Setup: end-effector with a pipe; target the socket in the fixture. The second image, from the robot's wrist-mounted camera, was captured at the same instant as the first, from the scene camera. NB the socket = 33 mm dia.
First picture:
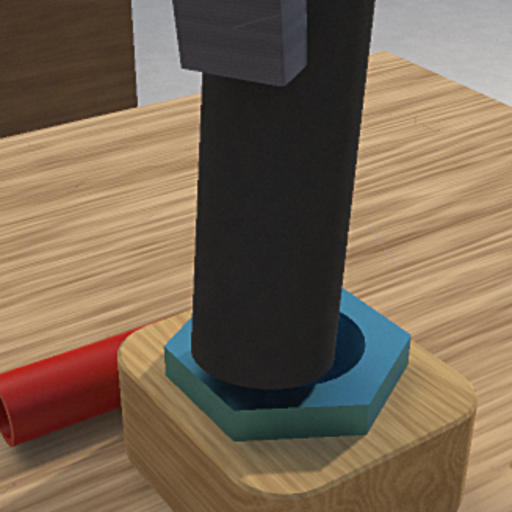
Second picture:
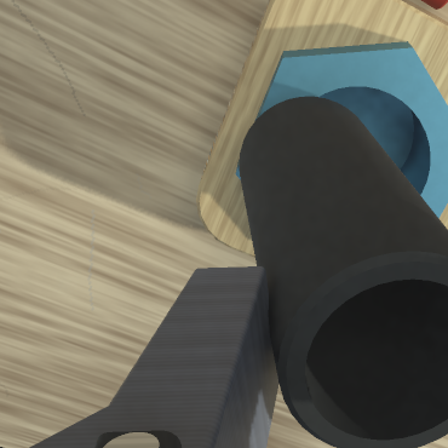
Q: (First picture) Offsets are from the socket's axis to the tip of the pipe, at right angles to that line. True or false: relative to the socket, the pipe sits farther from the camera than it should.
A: False
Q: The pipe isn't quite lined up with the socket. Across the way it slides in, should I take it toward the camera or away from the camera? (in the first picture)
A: away
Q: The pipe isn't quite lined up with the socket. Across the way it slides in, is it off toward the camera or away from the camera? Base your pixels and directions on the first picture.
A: toward
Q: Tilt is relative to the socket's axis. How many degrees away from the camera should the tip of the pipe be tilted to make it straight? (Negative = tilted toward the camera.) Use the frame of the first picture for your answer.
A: 6°
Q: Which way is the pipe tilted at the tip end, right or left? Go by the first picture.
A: Left
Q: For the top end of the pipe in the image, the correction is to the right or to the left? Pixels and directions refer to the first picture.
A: left
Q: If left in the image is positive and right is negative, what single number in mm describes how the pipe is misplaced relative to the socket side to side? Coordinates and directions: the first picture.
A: +5.4 mm
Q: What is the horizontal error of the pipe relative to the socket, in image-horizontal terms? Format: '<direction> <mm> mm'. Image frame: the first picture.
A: left 5.4 mm
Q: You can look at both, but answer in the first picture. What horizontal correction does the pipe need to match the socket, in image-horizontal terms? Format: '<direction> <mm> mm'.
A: right 5.4 mm
